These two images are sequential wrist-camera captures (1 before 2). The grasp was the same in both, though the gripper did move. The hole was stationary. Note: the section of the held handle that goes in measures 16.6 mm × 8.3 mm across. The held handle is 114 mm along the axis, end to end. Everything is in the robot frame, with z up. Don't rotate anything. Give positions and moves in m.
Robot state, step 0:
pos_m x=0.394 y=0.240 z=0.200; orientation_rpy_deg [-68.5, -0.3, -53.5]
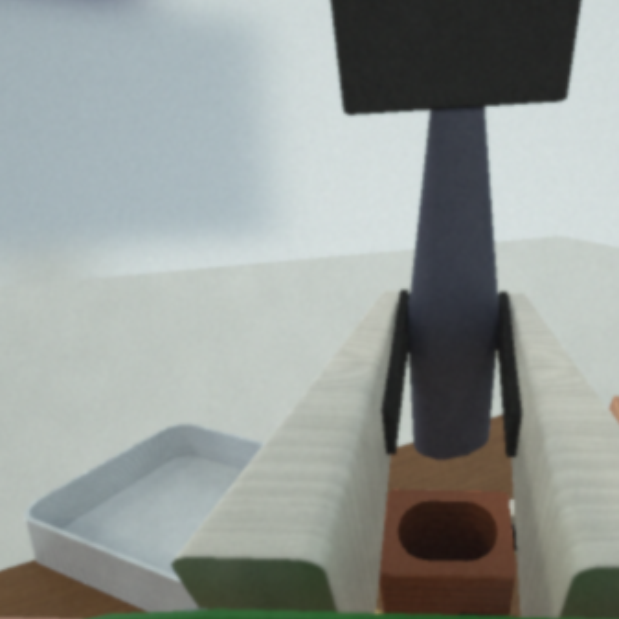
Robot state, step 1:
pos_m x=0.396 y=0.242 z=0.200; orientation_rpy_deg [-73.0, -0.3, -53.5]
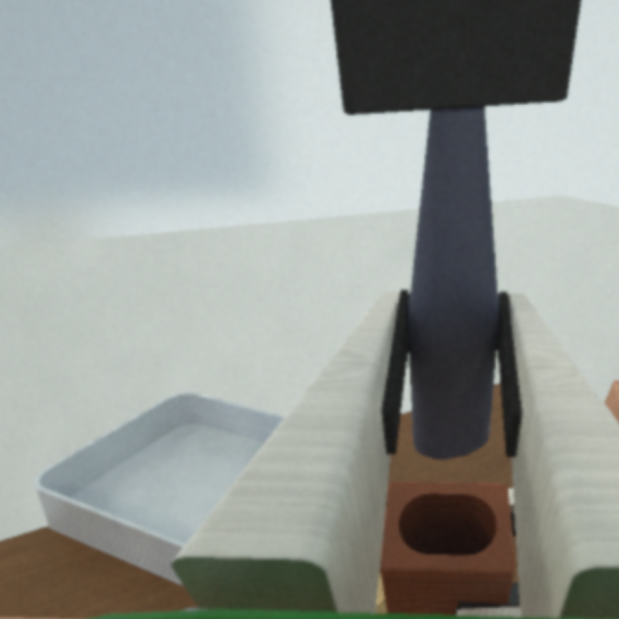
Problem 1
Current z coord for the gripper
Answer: 0.200 m
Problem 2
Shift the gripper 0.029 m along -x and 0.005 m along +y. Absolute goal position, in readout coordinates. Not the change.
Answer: x=0.367 y=0.247 z=0.200
